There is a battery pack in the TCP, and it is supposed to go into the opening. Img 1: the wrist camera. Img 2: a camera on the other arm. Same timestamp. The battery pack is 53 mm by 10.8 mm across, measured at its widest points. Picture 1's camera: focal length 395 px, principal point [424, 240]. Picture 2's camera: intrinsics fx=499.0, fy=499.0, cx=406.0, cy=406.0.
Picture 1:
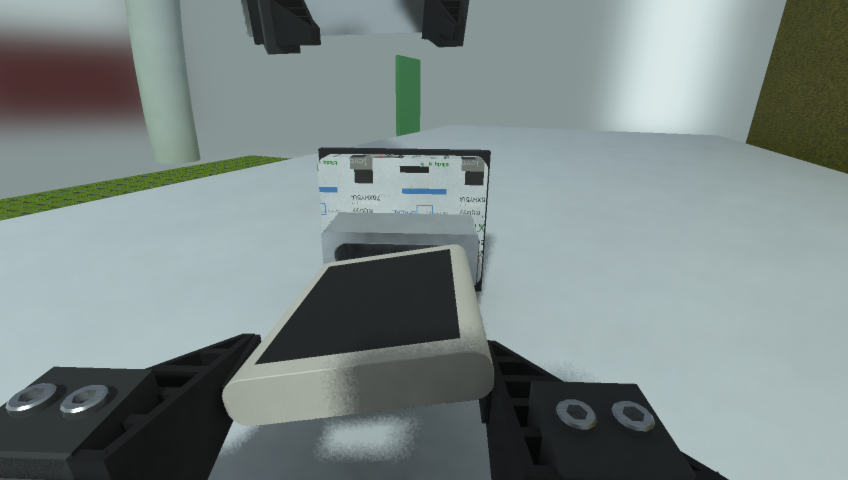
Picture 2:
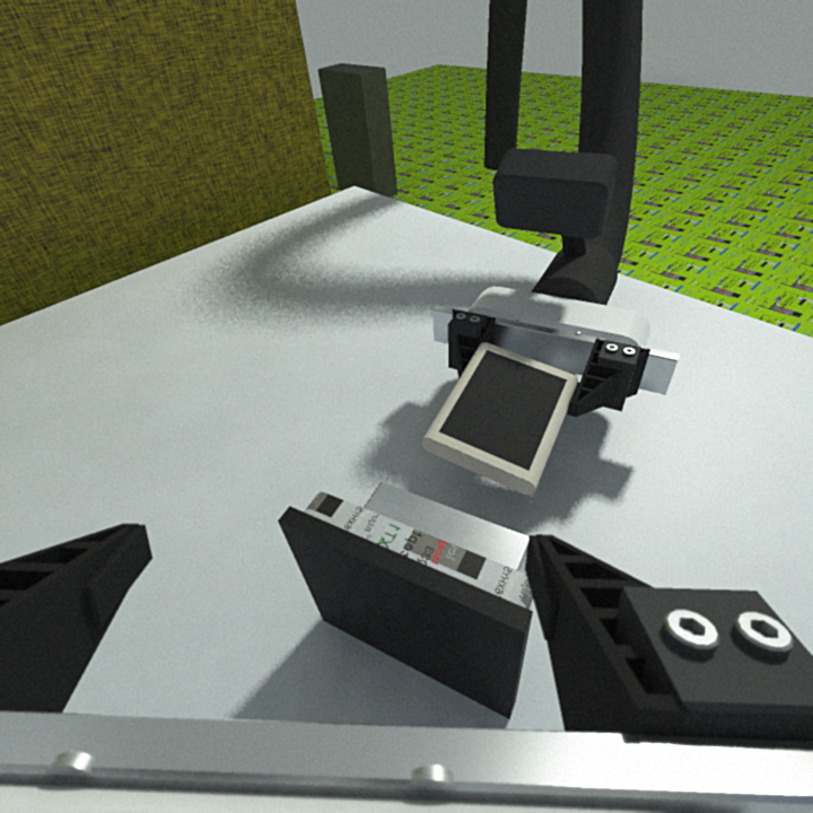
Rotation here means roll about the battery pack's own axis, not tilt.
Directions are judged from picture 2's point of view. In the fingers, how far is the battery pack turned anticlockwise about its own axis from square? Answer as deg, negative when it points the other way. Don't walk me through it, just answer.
-10
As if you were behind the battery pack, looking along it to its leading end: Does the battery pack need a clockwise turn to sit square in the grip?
yes
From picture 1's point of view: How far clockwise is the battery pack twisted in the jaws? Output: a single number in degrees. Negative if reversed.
-10
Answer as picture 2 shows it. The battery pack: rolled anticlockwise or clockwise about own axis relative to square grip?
clockwise
